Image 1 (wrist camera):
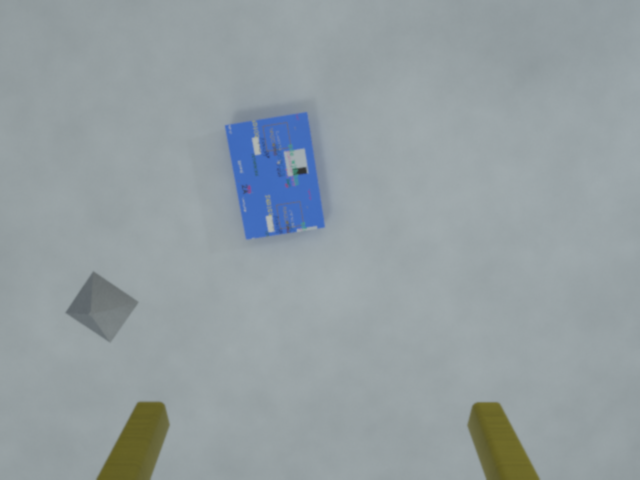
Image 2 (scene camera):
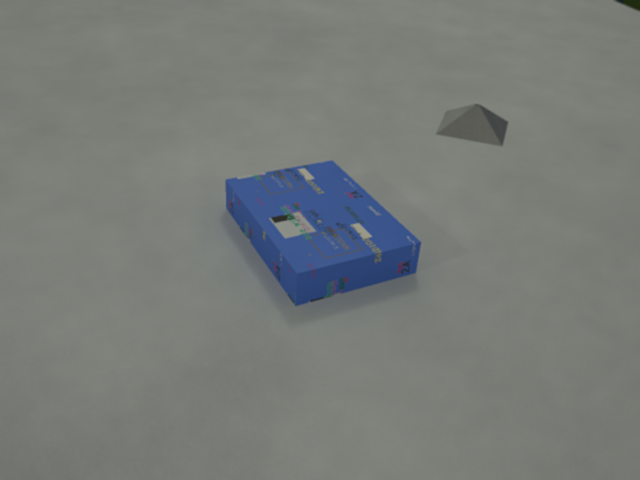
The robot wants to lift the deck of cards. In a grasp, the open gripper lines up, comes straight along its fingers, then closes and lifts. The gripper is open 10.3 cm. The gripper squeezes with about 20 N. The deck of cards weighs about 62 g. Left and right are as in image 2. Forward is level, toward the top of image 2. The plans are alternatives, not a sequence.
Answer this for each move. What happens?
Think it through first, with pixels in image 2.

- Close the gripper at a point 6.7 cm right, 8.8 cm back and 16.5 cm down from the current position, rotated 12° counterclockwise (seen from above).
Open fingertips: (236, 256) and (447, 200)
Their height above the table: 2.2 cm
Way in: clear.
Between the pads: nothing. They close 0.4 cm short of it.
Answer: The fingers miss it, and close on air.

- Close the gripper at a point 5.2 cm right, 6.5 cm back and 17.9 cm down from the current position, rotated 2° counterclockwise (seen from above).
Open fingertips: (201, 239) and (413, 207)
Their height above the table: 0.9 cm
Way in: clear.
The fingers overlap it by 1.1 cm from their tips.
Width at the pads: 5.9 cm
Once gripped, the pads press on it about 5° from head-on.
Weight: about 62 g
Center of mass: (316, 224)
The pads can hold that.
Answer: It's held firmly, and lifts cleanly.

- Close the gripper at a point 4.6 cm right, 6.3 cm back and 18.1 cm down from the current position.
Open fingertips: (188, 238) and (402, 211)
Their height above the table: 0.6 cm
Way in: clear.
The fingers overlap it by 1.3 cm from their tips.
Width at the pads: 5.9 cm
Once gripped, the pads press on it about 10° from head-on.
Weight: about 62 g
Center of mass: (316, 224)
The pads can hold that.
Answer: It's held firmly, and lifts cleanly.

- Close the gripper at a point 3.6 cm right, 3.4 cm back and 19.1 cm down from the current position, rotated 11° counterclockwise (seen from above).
Open fingertips: (184, 231) and (367, 189)
Their height above the table: -0.3 cm
Way in: a finger hits the table at (162, 221).
Answer: A finger hits the table on the way in.

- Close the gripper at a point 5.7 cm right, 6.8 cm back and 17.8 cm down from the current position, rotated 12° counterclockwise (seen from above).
Open fingertips: (218, 252) and (415, 200)
Their height above the table: 1.0 cm
Way in: clear.
The fingers overlap it by 0.9 cm from their tips.
Width at the pads: 5.8 cm
Once gripped, the pads press on it head-on.
Weight: about 62 g
Center of mass: (316, 224)
The pads can hold that.
Answer: It's held firmly, and lifts cleanly.

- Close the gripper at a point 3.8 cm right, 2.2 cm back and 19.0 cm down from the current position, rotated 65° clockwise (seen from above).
Open fingertips: (228, 158) and (357, 237)
Their height above the table: -0.2 cm
Way in: a finger hits the deck of cards at (374, 199).
Answer: A finger hits the deck of cards on the way in.
